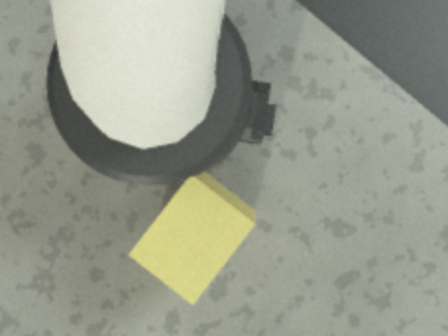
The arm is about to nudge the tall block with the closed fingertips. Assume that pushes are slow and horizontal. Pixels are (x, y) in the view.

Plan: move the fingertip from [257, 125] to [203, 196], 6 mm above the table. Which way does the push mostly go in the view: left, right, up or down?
down

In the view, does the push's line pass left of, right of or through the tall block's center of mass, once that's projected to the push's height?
Left of it

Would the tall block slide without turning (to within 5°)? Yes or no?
No
